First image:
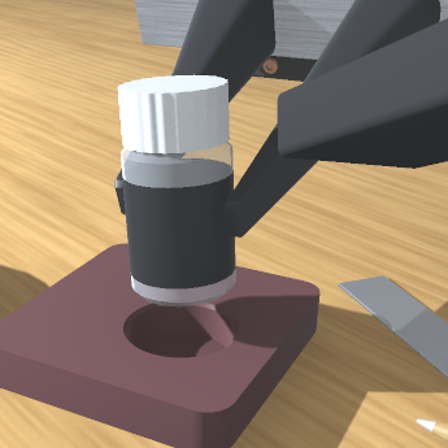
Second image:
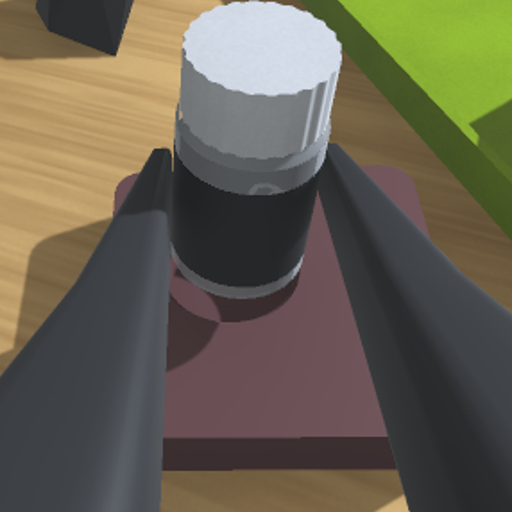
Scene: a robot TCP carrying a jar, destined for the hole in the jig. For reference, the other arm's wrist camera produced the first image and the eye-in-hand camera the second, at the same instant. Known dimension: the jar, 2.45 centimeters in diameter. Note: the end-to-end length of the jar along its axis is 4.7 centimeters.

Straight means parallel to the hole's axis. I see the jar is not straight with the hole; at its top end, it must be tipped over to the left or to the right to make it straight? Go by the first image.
It must be tipped to the right.
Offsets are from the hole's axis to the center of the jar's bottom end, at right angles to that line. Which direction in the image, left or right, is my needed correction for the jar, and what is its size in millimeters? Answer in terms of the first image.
Left, 1 mm
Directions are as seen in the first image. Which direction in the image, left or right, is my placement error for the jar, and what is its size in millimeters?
Right, 1 mm
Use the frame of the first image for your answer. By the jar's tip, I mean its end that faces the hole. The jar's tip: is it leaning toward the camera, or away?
toward
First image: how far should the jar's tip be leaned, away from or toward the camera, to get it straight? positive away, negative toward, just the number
+4°
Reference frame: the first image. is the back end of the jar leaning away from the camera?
yes
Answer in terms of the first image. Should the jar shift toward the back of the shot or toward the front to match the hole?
Toward the front
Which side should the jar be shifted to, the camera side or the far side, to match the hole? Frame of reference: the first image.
The camera side, 4 mm.
